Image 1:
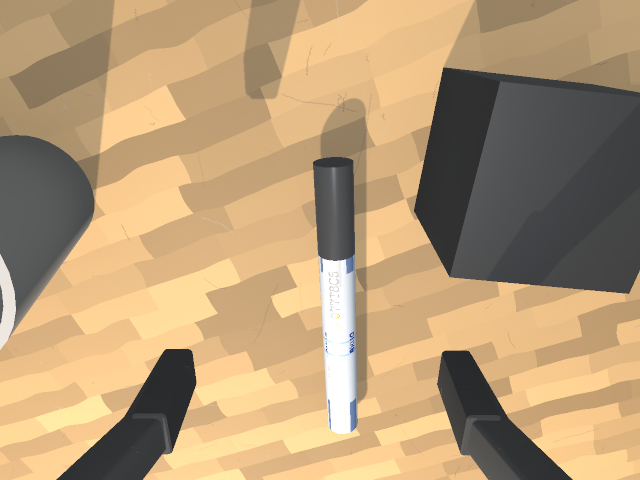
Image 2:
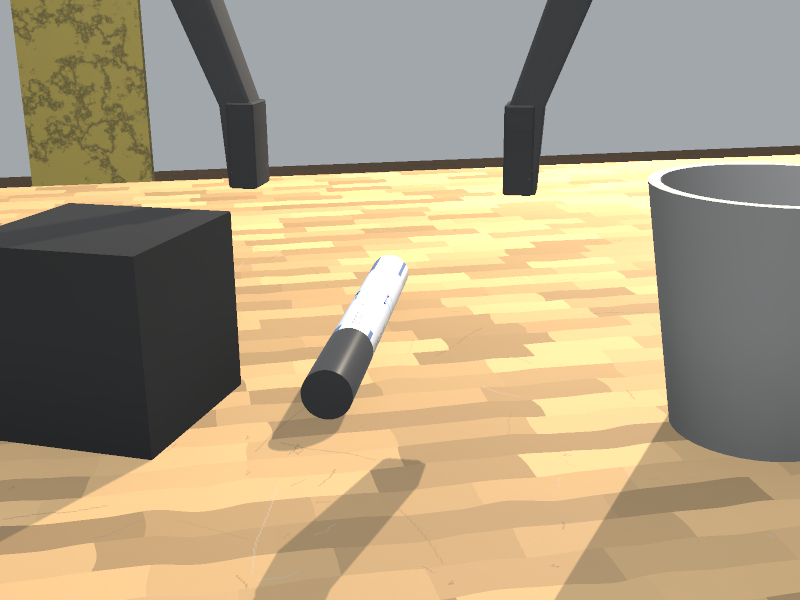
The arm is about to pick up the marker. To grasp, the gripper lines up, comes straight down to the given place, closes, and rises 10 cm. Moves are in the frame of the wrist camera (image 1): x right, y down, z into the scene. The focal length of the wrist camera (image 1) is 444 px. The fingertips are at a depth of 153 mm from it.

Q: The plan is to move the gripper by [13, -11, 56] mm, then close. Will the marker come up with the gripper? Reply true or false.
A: true

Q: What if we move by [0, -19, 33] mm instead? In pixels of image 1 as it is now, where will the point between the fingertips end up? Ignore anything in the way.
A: [317, 299]

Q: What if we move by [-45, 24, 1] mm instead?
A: [187, 436]

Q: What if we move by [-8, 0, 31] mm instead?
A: [298, 345]
